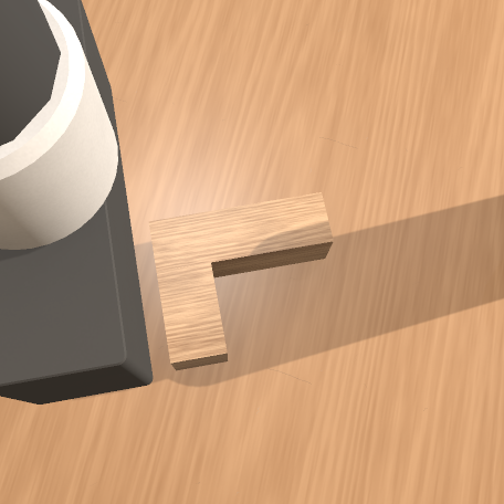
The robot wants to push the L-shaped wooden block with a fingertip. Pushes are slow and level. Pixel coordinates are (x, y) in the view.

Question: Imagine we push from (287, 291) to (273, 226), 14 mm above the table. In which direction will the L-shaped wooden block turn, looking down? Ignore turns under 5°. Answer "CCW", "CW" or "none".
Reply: CCW
